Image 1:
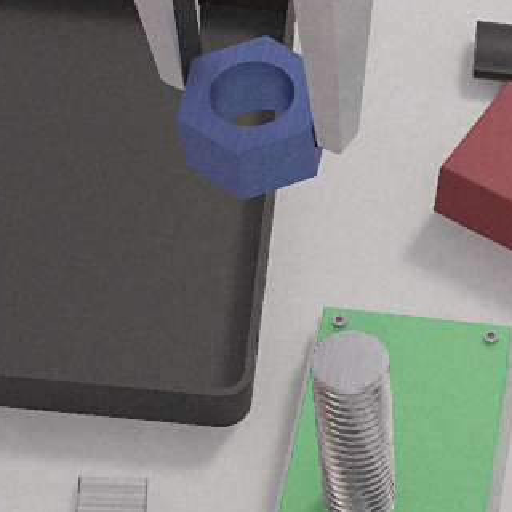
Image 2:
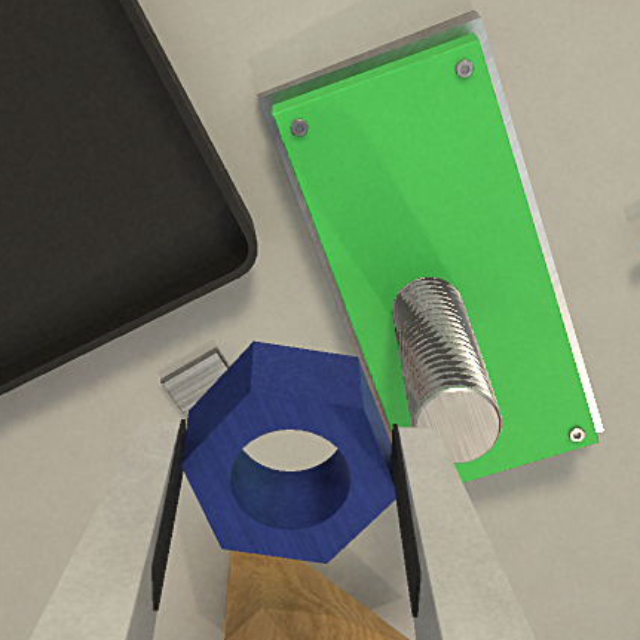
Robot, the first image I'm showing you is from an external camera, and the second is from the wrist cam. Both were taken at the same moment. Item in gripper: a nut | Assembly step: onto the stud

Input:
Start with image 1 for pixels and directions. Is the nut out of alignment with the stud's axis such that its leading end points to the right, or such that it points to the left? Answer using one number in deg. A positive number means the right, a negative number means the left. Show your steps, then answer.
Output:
Leading end at (258, 141)
10 mm back along its center line: (254, 113)
If it were straight, that would be at (254, 112)
The difference has a component of 0.7 px to the left
At about 4.22 px/mm, that's 0.7 / 4.22 = 0.2 mm
Its back end leans asin(0.2 / 10) = 1° that way, so its leading end points to the right
So: 1
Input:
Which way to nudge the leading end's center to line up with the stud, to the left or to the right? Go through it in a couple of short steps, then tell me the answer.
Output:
Leading end at (258, 141), stud at (349, 359)
Gap along the axis ≈ 38.2 mm
Pushed straight on, it lands at (269, 243)
Its miss has a component of 68.7 px to the left
Scale that way ≈ 3.99 px/mm
Offset = 68.7 / 3.99 = 17.2 mm
So: right
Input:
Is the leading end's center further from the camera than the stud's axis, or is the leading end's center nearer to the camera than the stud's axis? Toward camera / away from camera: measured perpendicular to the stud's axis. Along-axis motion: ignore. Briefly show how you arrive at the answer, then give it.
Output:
Image 1: leading end at (258, 141), stud at (349, 359)
Image 2: leading end at (290, 424), stud at (457, 427)
Let g be the gap along the axis, d the offset away from image 1's camera, and s the offset to the right in image 1
s ≈ -17.2 mm
In image 1 it looks 54.1 mm out along the axis: 0.6 g + 0.8 d + 0.02 s = 54.1
In image 2 it looks -7.2 mm out along the axis: 0.52 g - 0.81 d - 0.28 s = -7.2
Solving: g = 38.2 mm, d = 39.4 mm
So: further
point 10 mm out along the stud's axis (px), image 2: (463, 451)
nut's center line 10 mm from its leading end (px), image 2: (290, 456)
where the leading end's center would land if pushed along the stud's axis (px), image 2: (291, 332)
